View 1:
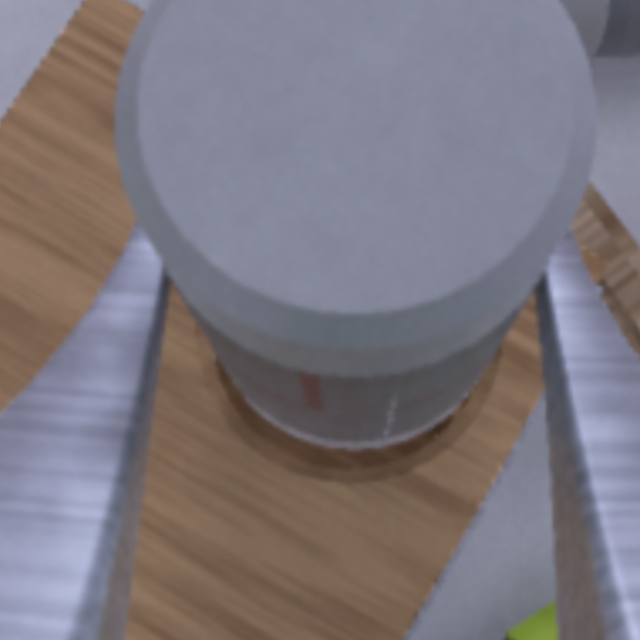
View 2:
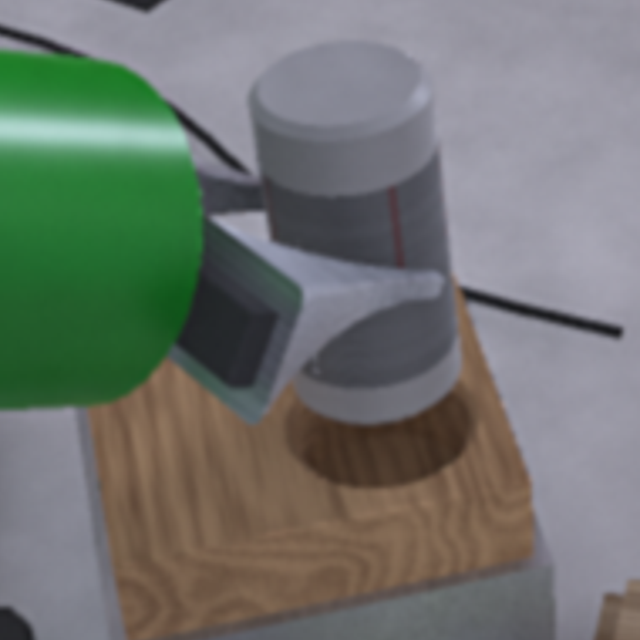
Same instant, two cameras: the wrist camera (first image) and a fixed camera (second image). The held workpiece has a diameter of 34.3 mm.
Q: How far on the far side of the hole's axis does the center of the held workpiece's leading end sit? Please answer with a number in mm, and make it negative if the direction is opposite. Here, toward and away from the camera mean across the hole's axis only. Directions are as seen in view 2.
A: 0

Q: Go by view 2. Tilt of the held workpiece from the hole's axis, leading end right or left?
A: Right

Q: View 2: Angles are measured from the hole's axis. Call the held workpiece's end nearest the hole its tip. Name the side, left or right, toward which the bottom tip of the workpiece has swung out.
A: right

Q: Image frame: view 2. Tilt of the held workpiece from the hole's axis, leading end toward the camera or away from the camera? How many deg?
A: 3° toward

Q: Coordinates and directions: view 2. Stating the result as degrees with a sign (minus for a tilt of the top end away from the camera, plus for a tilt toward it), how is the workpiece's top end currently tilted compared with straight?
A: -3°
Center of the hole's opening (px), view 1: (350, 329)
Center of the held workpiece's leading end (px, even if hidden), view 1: (355, 310)
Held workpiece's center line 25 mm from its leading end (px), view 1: (356, 259)
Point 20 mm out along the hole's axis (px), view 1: (360, 296)
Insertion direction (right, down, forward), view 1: [0.08, 0.38, 0.92]
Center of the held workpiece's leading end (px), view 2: (378, 375)
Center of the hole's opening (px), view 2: (382, 420)
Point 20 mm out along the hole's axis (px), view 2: (375, 347)
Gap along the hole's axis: 12 mm
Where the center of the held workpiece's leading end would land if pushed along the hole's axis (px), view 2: (382, 420)
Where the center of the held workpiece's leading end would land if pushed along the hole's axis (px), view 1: (350, 329)
